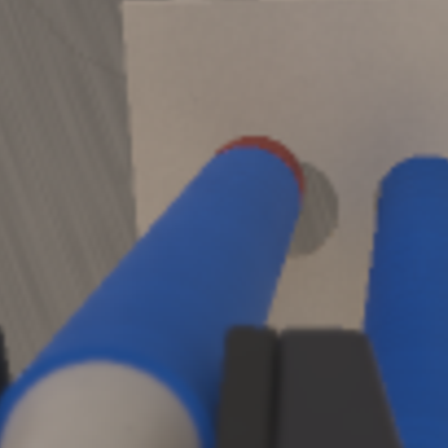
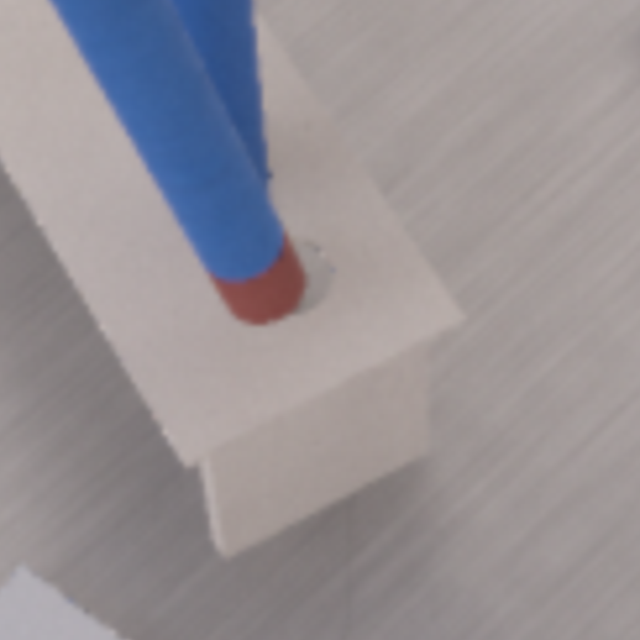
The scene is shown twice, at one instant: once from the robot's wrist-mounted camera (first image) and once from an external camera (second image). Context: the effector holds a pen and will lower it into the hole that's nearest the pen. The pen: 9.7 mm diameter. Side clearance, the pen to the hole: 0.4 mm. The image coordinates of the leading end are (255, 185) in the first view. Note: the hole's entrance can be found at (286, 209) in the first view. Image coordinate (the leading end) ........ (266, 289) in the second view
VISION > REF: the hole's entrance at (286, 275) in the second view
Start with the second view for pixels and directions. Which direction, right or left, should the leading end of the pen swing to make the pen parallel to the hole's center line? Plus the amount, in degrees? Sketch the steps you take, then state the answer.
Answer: Leading end at (266, 289)
50 mm back along its center line: (143, 61)
If it were straight, that would be at (240, 33)
The difference has a component of 98.7 px left
At about 10.61 px/mm, that's 98.7 / 10.61 = 9.3 mm
Its back end leans asin(9.3 / 50) = 11° that way, so its leading end points right
=> left, 11°
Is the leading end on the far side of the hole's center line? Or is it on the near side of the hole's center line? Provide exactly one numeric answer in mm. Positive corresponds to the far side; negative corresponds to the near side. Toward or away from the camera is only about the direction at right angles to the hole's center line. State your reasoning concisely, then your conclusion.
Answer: The second view: leading end at (266, 289), hole at (286, 275)
The first view: leading end at (255, 185), hole at (286, 209)
Let g be the gap along the axis, d the offset away from the second view's camera, and s the offset to the right in the second view
s ≈ -2.5 mm
In the second view it looks -1.3 mm out along the axis: 0.49 g + 0.87 d + 0.01 s = -1.3
In the first view it looks -3.5 mm across the axis (right is positive): 0.99 d - 0.12 s = -3.5
Solving: g = 4.2 mm, d = -3.8 mm
=> -3.8
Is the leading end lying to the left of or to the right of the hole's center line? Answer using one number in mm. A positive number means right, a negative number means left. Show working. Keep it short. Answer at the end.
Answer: Leading end at (266, 289), hole at (286, 275)
Gap along the axis ≈ 4.2 mm
Pushed straight in, it lands at (267, 306)
Its miss has a component of 21.8 px left
Scale that way ≈ 8.86 px/mm
Offset = 21.8 / 8.86 = 2.5 mm
=> -2.5
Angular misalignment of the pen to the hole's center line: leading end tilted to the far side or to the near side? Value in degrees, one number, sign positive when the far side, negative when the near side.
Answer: 2
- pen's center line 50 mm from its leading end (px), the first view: (208, 268)
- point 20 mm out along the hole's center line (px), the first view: (266, 279)
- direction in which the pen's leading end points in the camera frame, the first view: [0.00, -0.09, 1.00]
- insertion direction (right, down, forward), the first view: [0.04, -0.28, 0.96]
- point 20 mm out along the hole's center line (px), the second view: (279, 184)
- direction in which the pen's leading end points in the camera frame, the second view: [0.19, 0.43, 0.89]
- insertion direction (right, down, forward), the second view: [0.00, 0.48, 0.88]
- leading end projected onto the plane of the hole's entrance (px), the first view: (259, 172)
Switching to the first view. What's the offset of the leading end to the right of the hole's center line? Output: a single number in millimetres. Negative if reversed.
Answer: -3.6
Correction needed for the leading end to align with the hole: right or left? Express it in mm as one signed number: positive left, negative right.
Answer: -3.6
